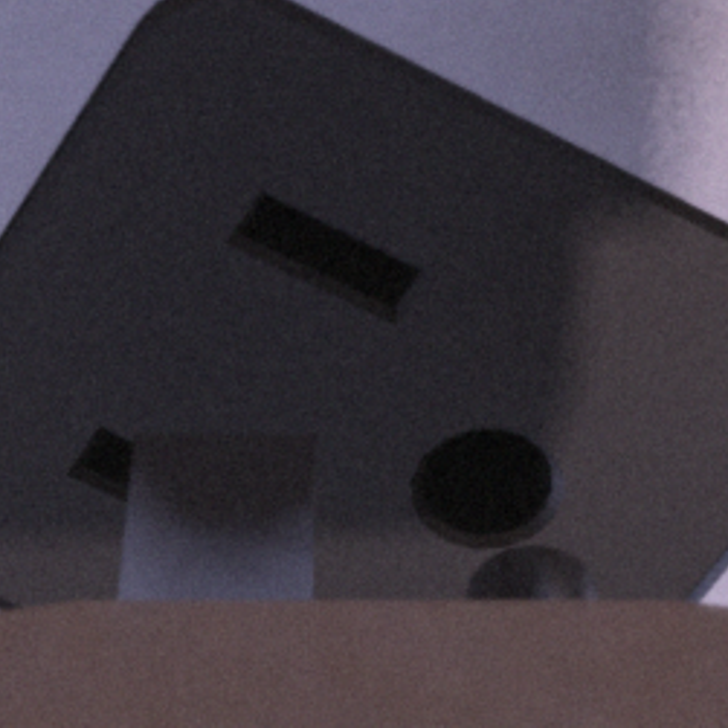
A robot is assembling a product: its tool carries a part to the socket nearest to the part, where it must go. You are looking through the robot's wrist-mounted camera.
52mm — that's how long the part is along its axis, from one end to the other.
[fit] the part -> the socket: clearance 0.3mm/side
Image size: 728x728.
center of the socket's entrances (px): [360, 429]
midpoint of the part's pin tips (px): [368, 589]
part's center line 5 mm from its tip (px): [370, 681]
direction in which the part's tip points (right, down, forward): [0.00, -0.41, 0.91]
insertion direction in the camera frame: [-0.01, -0.45, 0.89]
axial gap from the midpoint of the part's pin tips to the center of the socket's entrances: 9 mm
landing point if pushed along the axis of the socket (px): [362, 430]
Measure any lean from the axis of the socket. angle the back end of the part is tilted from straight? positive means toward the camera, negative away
+3°
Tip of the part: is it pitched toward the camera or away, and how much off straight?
Away, 3°
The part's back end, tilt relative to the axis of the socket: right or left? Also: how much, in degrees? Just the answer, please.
left, 1°
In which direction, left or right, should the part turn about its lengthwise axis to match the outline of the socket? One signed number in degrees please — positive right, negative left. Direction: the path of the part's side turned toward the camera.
31
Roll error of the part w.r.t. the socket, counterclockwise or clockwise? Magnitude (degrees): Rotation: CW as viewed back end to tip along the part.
counterclockwise, 31°
